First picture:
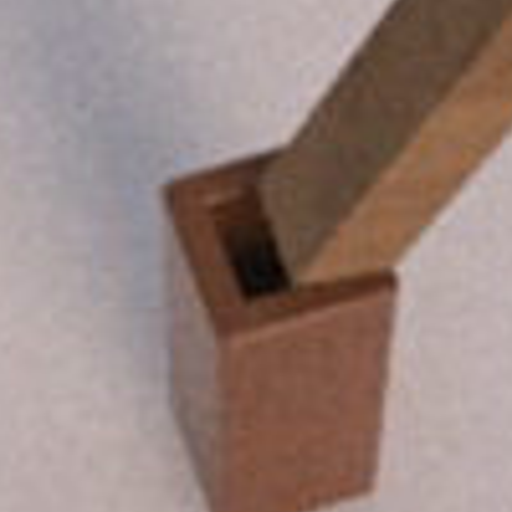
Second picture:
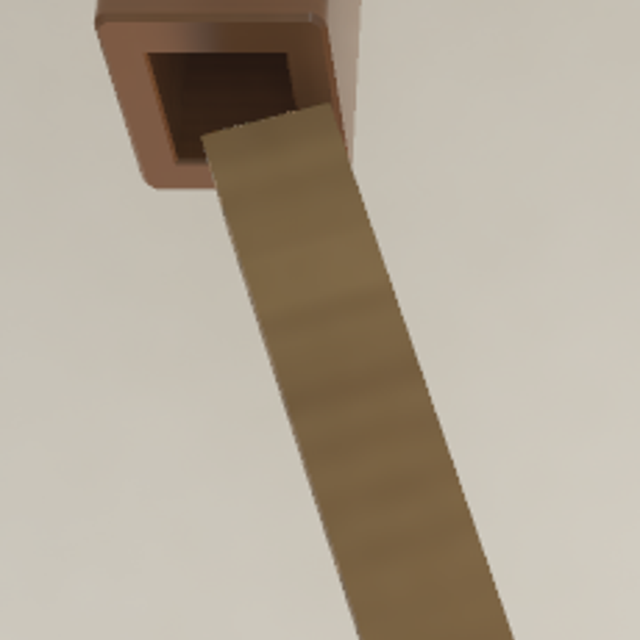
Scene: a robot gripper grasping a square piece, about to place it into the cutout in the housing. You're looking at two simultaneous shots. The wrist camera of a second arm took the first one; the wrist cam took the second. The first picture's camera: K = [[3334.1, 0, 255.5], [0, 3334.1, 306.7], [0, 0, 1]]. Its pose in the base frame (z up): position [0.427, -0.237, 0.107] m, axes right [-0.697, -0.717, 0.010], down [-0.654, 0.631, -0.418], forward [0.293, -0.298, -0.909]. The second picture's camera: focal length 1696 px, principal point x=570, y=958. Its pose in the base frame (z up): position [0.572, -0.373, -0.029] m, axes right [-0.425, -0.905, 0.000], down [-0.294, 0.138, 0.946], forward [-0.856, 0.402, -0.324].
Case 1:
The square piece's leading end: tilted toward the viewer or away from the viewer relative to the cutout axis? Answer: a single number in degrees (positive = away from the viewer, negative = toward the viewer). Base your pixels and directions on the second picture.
-1
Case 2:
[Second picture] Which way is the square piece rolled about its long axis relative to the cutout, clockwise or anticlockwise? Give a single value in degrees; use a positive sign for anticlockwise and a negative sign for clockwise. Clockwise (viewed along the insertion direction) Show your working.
Across its leading end, its midline runs from x=212, y=178 to x=336, y=145
Matched to the cutout, that would run from x=212, y=178 to x=336, y=145
So it's rolled about 0°
Answer: 0
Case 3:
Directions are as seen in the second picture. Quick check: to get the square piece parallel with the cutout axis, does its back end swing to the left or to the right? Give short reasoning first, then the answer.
Leading end at x=274, y=161
30 mm back along its center line: x=405, y=555
If it were straight, that would be at x=246, y=554
The difference has a component of 159.4 px to the right
At about 16.56 px/mm, that's 159.4 / 16.56 = 9.6 mm
Its back end leans asin(9.6 / 30) = 19° that way, so its leading end points to the left
Answer: Left
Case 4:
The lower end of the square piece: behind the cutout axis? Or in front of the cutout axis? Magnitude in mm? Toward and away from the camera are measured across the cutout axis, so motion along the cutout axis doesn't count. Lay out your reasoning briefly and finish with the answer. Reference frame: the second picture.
The second picture: leading end at x=274, y=161, cutout at x=229, y=110
The first picture: leading end at x=324, y=228, cutout at x=280, y=234
Let g be the gap along the axis, d the offset away from the second picture's camera, and s the offset to the right in the second picture
s ≈ 3.1 mm
In the second picture it looks 2.5 mm out along the axis: 0.71 g + 0.7 d - 0.01 s = 2.5
In the first picture it looks 0.6 mm out along the axis: 0.44 g - 0.89 d + 0.12 s = 0.6
Solving: g = 2.6 mm, d = 1.0 mm
Answer: Behind, 1.0 mm
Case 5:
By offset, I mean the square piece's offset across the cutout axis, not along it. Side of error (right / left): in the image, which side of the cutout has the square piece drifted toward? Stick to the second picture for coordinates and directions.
Right
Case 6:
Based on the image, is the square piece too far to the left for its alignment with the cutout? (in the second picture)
No
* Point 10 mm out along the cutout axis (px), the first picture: x=282, y=174
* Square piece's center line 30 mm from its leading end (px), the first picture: x=480, y=32
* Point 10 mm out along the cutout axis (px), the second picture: x=219, y=233
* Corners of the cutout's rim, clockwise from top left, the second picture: x=147, y=55, x=285, y=55, x=305, y=161, x=177, y=161
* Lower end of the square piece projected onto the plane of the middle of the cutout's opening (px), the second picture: x=276, y=131
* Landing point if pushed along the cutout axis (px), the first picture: x=323, y=243
